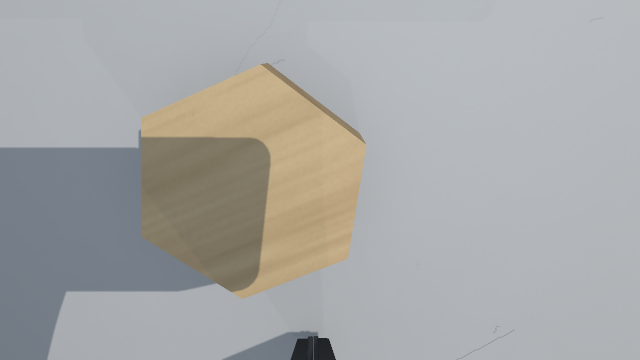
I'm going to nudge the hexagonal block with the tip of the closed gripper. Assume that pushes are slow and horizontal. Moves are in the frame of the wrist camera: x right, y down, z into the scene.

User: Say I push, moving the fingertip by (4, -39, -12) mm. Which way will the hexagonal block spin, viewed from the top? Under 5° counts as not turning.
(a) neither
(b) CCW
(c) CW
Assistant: b
